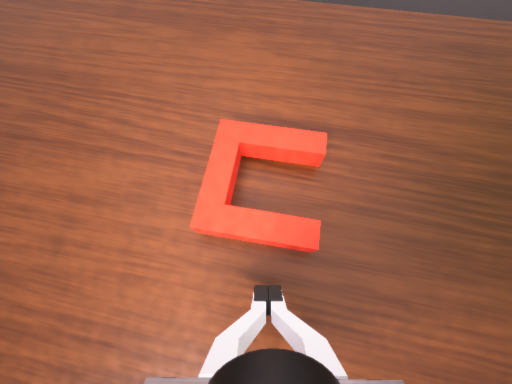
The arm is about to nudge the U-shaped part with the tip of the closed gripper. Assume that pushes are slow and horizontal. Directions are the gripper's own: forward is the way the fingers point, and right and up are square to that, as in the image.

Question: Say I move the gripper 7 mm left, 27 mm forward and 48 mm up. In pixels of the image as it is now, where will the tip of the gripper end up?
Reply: [258, 222]

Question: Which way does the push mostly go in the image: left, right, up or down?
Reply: up

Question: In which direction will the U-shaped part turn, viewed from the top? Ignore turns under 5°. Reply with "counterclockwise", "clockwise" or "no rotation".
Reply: no rotation
